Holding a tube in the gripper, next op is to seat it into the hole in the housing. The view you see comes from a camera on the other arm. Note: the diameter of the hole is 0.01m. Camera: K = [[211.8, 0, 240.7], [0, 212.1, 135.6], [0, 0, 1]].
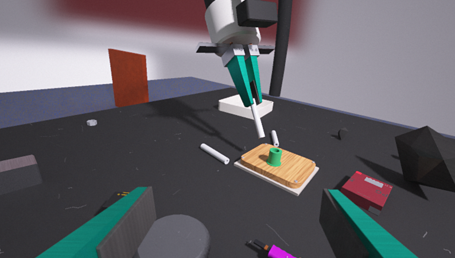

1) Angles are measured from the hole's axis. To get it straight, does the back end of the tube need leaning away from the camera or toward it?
Toward the camera

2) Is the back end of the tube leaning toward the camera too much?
No

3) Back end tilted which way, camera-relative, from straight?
Away from the camera.

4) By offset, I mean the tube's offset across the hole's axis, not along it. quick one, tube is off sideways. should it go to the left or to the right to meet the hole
to the right

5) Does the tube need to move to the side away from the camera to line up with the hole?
No

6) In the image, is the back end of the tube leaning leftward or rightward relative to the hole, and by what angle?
Leftward, 25°

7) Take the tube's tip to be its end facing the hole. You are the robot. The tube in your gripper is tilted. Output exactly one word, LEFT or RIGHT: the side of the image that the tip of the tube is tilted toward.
RIGHT

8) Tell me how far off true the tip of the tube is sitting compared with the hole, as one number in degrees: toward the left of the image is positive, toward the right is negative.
-25°
